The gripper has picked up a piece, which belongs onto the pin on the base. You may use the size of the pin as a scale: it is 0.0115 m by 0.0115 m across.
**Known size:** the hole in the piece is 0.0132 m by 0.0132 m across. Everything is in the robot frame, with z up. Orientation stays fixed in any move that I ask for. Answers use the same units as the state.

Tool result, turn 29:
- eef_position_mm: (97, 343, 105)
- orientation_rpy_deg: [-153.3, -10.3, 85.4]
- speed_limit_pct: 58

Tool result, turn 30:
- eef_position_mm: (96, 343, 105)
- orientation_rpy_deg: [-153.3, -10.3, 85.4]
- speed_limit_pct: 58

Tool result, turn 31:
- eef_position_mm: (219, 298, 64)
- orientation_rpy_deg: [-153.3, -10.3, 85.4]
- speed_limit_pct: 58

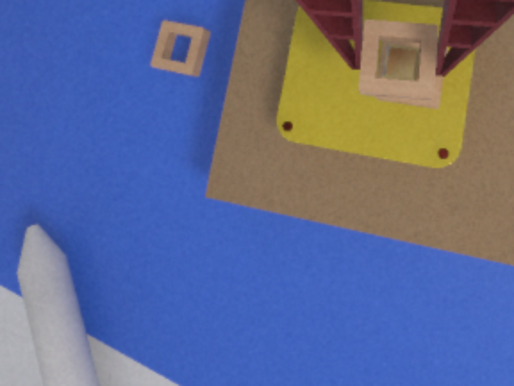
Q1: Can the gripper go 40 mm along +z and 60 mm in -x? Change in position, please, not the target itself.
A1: (-60, 0, 40)
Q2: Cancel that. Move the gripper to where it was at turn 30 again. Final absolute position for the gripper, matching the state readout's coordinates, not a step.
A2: (96, 343, 105)
